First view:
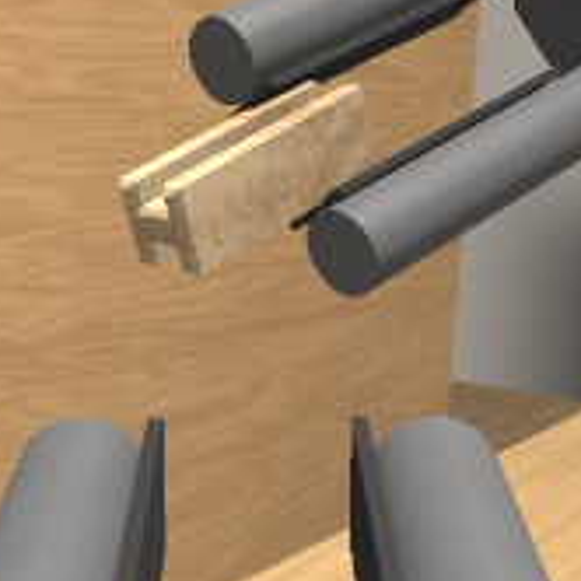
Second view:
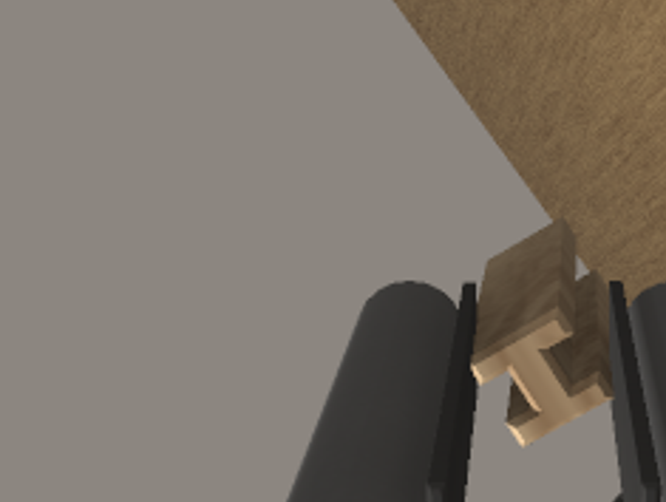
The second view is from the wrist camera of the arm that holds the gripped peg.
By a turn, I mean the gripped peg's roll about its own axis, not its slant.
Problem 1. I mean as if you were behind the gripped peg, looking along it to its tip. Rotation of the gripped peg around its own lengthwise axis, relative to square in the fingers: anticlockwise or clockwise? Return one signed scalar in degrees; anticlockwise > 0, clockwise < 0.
+31

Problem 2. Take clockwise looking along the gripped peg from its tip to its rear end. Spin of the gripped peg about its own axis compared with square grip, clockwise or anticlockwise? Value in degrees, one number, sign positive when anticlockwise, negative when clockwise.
-31

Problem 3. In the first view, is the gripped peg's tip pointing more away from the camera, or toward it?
toward

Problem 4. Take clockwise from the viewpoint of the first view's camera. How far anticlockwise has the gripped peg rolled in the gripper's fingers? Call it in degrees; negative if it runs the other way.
-31

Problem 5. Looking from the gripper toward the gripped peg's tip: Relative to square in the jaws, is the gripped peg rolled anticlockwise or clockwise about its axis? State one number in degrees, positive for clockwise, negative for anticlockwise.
-31
